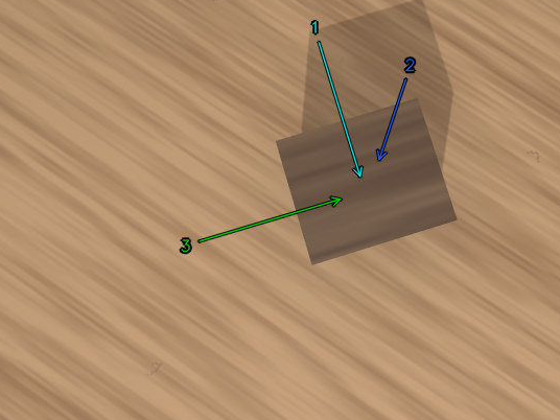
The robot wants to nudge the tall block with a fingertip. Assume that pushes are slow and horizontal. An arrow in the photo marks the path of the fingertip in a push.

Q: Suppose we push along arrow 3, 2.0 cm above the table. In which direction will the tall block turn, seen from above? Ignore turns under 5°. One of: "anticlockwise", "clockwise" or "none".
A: none
